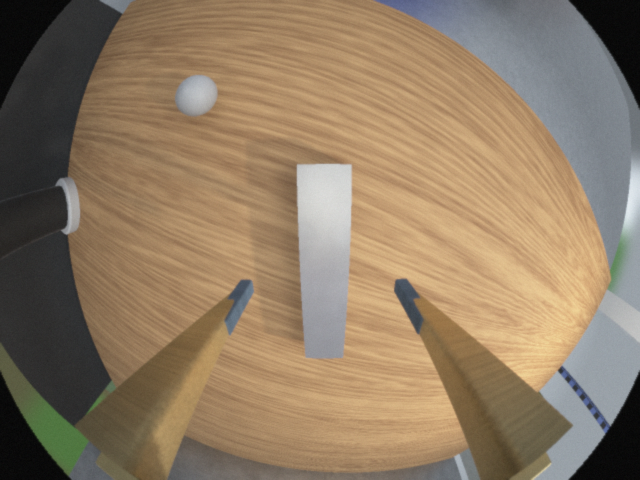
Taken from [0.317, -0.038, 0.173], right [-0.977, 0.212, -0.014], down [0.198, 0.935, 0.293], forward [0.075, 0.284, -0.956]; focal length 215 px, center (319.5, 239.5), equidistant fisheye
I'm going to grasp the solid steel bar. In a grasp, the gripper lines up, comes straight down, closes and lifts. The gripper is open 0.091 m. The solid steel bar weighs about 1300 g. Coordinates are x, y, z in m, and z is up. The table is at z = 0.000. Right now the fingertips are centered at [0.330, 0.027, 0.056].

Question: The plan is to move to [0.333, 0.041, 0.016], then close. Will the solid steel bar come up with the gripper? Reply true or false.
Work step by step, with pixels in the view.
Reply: Open fingertips: [269, 278] and [377, 277]
Their height above the table: 0.016 m
Way in: clear.
The fingers overlap it by 0.008 m from their tips.
Width at the pads: 0.037 m
Once gripped, the pads press on it head-on.
Weight: about 1300 g
Center of mass: [324, 275], 0.001 m horizontally from the middle of where it's gripped
The pads can hold that.
Answer: true

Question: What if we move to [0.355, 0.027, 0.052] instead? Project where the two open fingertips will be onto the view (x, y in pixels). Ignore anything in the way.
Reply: [224, 287] and [355, 290]

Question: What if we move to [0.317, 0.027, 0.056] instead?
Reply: [272, 283] and [413, 280]
